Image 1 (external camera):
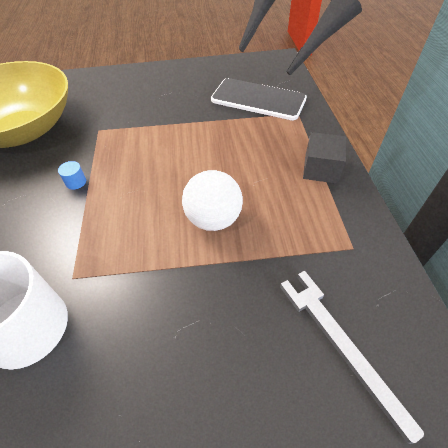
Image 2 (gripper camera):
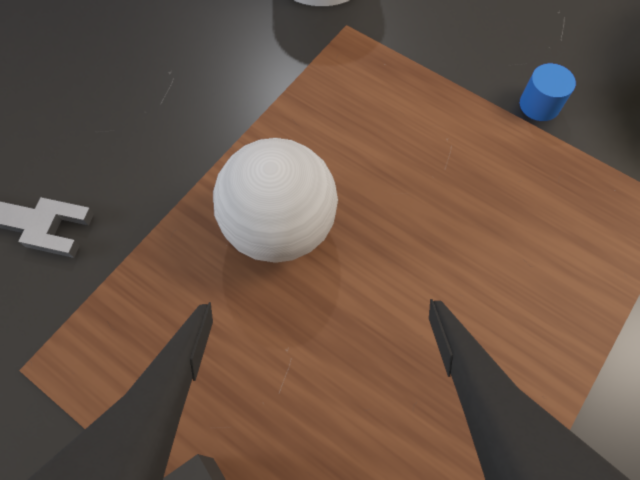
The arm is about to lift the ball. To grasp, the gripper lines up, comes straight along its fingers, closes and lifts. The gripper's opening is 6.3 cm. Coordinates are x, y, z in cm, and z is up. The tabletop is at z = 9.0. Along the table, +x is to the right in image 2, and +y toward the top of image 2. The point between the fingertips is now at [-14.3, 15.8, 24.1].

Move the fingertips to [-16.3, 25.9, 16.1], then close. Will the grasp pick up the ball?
No

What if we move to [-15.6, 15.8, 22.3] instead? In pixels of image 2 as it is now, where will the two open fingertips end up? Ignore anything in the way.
[182, 328] and [379, 325]

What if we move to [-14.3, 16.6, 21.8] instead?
[226, 308] and [415, 305]

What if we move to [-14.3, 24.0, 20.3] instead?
[245, 149] and [396, 147]

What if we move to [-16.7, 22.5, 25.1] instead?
[149, 106] and [344, 103]

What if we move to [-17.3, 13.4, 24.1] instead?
[96, 398] and [327, 394]

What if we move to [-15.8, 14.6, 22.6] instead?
[171, 365] and [376, 362]
